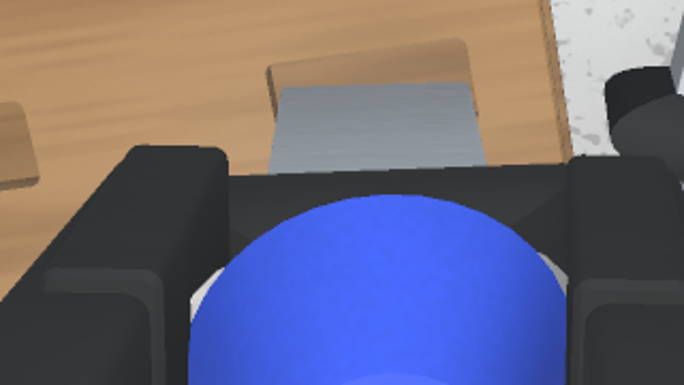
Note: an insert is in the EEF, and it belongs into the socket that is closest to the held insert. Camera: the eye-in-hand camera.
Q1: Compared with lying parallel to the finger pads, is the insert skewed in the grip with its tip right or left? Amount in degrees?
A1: Left, 7.6°

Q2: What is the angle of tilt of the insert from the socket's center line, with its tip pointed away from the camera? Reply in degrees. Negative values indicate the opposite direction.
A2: 4.9

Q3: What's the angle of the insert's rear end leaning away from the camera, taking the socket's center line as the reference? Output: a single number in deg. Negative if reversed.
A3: -4.9

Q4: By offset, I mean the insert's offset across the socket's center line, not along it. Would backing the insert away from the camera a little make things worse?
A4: Yes

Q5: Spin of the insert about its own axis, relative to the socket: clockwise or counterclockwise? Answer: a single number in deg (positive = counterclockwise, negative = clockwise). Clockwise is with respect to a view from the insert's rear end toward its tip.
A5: -10.0

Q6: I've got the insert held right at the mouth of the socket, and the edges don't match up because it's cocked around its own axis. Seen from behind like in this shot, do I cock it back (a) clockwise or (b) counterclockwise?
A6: b

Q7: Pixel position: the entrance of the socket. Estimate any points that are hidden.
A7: [372, 94]

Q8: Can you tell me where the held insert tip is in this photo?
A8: [375, 117]

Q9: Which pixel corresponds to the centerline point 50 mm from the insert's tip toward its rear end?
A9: [383, 375]

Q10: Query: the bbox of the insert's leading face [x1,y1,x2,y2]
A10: [286, 81, 463, 153]

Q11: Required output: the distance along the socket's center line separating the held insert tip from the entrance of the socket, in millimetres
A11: 2 mm

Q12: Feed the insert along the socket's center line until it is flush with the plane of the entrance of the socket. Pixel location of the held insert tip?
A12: [377, 111]
